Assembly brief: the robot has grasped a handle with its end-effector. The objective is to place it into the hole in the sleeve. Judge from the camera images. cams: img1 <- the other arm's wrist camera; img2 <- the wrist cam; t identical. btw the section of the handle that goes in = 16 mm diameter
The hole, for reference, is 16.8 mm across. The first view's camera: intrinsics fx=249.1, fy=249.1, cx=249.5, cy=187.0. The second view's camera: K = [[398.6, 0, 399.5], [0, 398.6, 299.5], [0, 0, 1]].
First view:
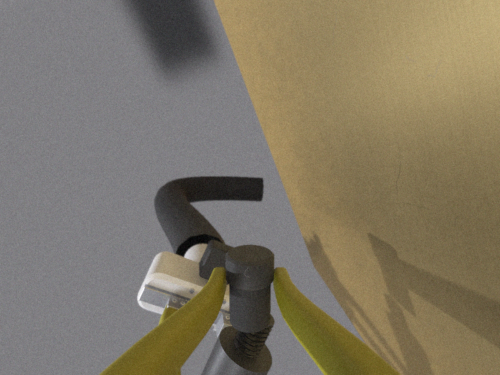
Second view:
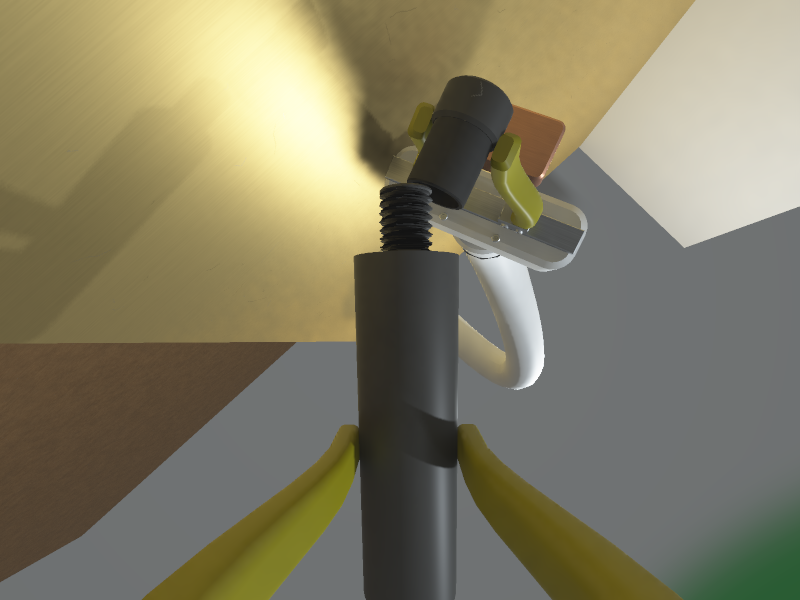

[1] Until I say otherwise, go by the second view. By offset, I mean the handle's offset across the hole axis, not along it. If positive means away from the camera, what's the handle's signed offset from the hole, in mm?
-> -7.8 mm

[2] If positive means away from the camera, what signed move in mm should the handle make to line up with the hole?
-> +7.8 mm

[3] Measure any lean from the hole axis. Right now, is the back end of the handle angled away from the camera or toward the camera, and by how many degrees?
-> Toward the camera, 2 degrees

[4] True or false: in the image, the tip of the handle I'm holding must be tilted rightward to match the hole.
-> True

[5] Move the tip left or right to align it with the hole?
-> Right

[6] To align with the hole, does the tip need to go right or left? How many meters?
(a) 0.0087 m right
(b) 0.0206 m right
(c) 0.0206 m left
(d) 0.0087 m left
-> a
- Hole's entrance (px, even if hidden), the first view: (250, 318)
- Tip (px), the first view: (261, 314)
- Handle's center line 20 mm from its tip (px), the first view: (245, 347)
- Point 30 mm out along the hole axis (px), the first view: (250, 373)
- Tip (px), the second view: (405, 189)
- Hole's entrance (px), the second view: (434, 195)
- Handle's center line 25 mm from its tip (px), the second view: (406, 274)
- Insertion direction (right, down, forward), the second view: [0.43, -0.90, -0.01]
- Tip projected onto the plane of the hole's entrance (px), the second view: (412, 176)
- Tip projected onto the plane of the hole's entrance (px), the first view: (261, 306)
